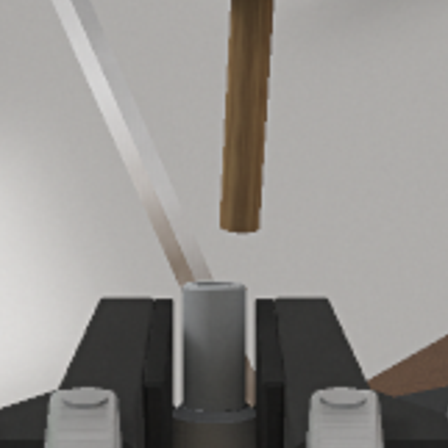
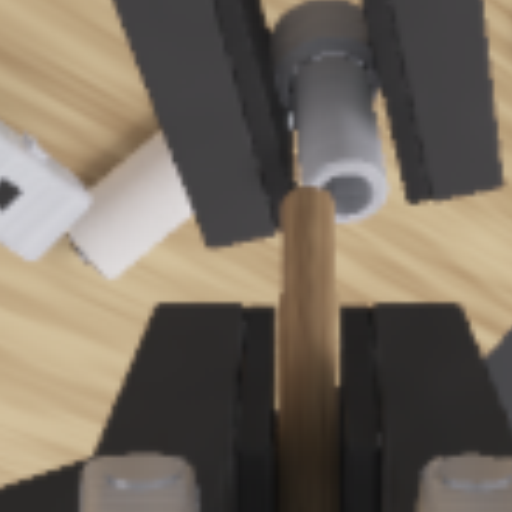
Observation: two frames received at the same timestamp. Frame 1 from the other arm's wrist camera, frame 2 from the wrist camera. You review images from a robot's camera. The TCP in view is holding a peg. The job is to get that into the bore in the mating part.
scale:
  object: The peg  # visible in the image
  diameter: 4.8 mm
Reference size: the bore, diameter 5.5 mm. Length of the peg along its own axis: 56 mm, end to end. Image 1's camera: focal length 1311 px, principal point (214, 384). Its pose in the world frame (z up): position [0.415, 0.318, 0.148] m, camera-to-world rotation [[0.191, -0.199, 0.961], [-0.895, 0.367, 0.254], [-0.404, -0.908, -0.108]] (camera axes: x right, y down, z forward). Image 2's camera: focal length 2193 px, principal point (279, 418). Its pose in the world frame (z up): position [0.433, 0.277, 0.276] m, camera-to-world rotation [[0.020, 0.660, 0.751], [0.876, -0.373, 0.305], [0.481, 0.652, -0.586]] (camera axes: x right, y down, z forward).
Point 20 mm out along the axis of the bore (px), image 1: (214, 122)

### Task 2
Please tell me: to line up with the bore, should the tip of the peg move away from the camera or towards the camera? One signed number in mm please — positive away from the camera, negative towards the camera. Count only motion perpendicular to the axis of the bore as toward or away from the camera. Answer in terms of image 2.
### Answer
6

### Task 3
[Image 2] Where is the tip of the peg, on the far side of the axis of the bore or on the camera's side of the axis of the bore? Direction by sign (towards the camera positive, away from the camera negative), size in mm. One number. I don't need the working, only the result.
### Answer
6
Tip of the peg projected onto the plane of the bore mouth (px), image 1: (239, 290)
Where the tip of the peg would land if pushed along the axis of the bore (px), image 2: (301, 151)
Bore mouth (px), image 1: (214, 284)
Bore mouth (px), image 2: (345, 194)

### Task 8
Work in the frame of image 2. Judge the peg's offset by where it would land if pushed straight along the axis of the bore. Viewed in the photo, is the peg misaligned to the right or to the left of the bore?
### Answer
Left

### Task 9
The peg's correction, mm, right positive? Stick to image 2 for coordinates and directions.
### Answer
4 mm
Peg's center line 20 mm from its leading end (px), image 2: (308, 335)
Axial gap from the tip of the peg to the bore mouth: 8 mm
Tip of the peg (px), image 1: (239, 227)

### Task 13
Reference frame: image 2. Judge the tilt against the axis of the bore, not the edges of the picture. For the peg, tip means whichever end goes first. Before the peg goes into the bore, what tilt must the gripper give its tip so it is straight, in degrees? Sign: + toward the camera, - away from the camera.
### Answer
+12.0°

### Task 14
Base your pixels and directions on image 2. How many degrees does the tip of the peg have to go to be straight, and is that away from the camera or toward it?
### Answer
12.0°, toward the camera
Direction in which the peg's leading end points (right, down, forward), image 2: [0.01, -0.61, 0.79]
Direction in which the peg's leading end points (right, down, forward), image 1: [-0.05, 0.92, 0.40]

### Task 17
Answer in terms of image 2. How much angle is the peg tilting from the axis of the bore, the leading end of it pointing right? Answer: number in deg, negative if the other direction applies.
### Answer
3.9

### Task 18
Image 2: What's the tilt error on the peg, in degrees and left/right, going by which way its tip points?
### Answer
3.9° right
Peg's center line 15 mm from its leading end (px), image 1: (246, 102)
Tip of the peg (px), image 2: (308, 207)
